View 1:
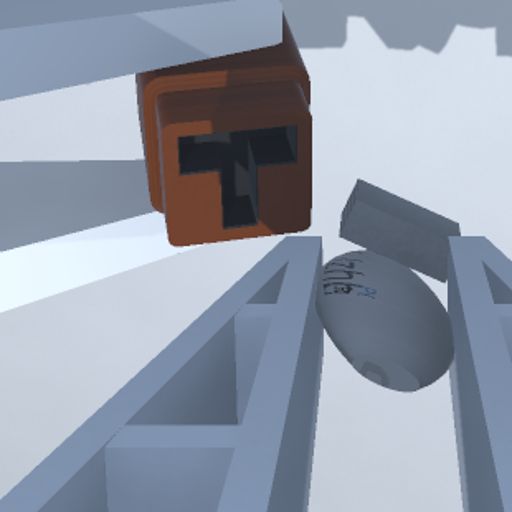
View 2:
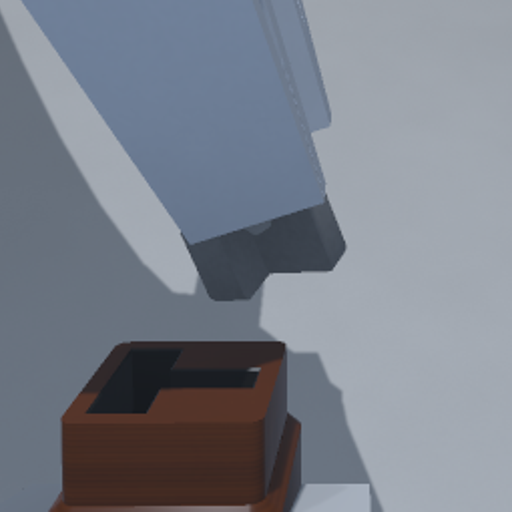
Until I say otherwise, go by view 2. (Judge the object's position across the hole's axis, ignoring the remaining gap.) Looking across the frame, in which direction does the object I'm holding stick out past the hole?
To the right.
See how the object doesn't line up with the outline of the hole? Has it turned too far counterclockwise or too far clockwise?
clockwise
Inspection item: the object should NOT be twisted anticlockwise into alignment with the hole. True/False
False
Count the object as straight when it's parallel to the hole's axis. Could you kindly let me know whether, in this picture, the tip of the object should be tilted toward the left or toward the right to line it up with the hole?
The tip should be tilted toward the left.
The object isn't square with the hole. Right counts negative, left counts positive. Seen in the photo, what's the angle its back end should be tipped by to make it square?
-20.2°
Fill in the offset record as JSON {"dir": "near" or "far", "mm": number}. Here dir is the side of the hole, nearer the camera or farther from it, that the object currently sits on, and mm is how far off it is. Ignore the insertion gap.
{"dir": "far", "mm": 15.8}
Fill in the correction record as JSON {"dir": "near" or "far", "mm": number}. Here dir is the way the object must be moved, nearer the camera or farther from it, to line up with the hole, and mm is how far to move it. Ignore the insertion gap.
{"dir": "near", "mm": 15.8}
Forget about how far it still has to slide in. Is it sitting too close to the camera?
No
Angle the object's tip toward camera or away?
toward
